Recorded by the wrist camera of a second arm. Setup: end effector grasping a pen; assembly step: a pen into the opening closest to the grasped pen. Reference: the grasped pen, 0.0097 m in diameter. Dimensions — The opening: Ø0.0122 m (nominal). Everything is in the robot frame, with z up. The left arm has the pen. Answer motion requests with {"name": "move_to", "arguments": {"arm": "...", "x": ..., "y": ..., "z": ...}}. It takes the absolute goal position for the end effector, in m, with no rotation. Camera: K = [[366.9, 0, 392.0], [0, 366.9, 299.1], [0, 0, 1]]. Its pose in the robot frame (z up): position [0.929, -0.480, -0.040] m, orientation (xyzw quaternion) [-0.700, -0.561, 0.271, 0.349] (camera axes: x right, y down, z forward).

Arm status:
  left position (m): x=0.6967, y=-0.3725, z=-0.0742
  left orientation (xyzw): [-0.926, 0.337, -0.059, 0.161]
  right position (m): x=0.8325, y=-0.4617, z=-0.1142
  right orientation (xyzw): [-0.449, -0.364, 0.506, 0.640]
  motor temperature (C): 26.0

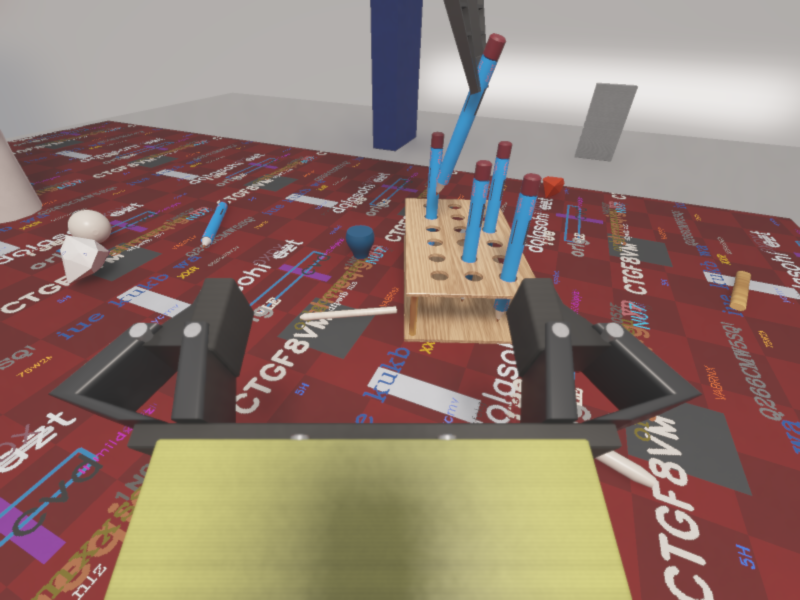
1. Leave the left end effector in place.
{"name": "move_to", "arguments": {"arm": "left", "x": 0.6967, "y": -0.3725, "z": -0.0742}}

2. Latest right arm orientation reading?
[-0.449, -0.364, 0.506, 0.640]
